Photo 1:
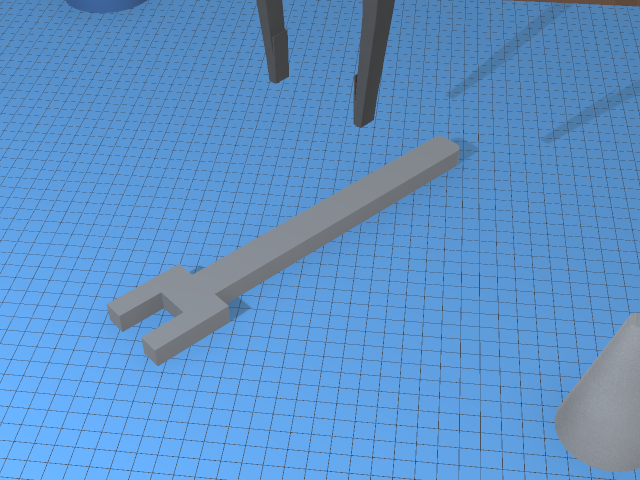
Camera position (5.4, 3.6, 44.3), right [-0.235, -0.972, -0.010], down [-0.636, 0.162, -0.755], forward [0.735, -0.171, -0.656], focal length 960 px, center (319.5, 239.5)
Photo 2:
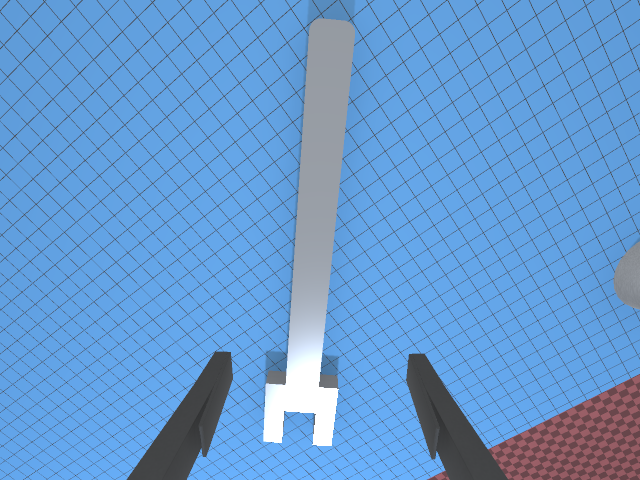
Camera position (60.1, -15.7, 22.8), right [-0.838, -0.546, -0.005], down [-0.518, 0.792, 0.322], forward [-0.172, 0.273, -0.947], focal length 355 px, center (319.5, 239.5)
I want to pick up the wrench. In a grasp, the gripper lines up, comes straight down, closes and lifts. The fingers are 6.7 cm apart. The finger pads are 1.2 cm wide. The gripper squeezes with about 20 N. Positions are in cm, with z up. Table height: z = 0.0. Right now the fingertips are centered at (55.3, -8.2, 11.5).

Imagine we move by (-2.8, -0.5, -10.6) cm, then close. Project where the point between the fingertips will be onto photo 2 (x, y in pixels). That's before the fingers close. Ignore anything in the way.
(359, 276)

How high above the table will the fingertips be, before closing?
0.9 cm

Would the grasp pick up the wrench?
No
